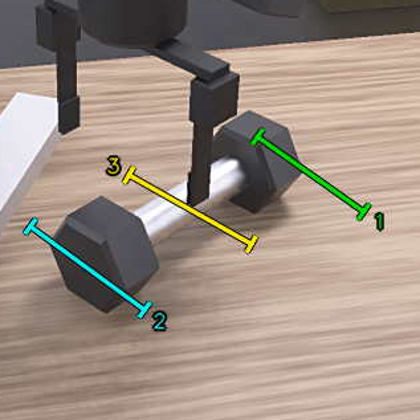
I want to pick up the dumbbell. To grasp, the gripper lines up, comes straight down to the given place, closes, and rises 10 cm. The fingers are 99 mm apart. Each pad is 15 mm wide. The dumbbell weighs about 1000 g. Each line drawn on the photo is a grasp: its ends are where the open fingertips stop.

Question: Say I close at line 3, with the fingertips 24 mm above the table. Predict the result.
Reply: It's held firmly, and lifts cleanly.
